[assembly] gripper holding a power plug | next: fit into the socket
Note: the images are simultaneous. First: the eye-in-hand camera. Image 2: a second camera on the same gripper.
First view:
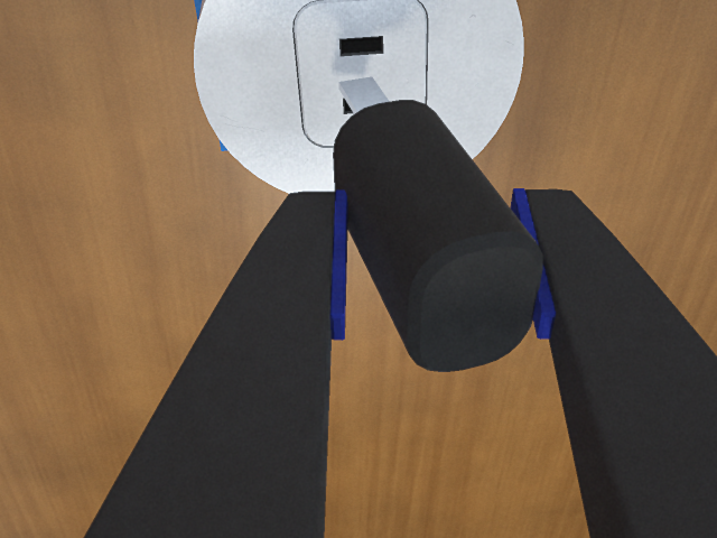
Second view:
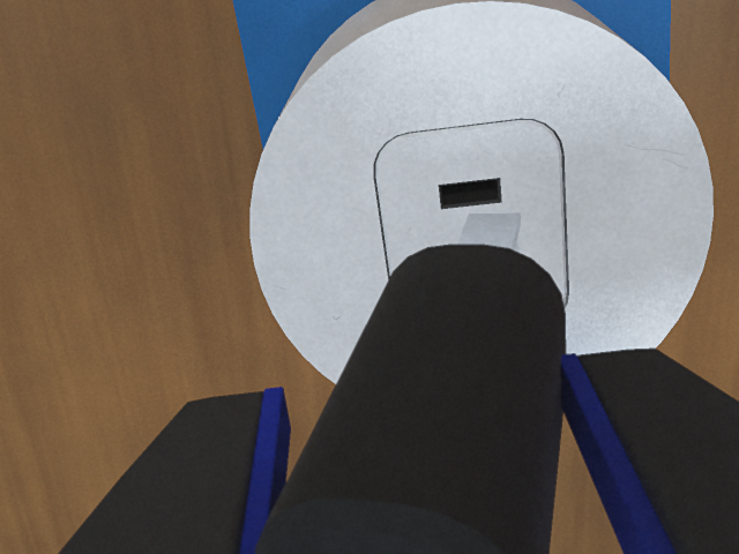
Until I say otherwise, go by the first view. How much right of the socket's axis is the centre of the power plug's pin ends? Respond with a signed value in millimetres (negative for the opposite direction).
-2.4
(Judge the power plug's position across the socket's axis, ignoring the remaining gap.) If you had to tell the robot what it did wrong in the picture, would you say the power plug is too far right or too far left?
I'd say it's too far left.
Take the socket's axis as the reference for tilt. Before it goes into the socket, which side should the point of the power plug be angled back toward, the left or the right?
It should be angled back toward the right.
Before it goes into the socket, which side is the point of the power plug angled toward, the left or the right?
It's angled toward the left.
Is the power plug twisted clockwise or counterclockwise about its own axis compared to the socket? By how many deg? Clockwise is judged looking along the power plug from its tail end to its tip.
1 degree clockwise
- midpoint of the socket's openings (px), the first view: [362, 76]
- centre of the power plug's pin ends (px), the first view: [355, 113]
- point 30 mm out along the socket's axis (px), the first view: [376, 160]
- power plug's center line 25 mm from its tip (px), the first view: [399, 184]
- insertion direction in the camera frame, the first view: [-0.07, -0.66, 0.75]
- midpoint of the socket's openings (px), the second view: [474, 235]
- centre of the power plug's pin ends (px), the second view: [497, 263]
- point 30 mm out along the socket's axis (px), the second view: [492, 346]
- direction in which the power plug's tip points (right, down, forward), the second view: [0.26, -0.47, 0.84]
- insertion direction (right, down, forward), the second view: [0.05, -0.44, 0.89]
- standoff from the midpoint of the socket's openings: 12.0 mm
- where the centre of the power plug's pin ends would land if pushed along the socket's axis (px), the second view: [489, 226]
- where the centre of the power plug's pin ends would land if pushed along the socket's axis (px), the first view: [351, 82]
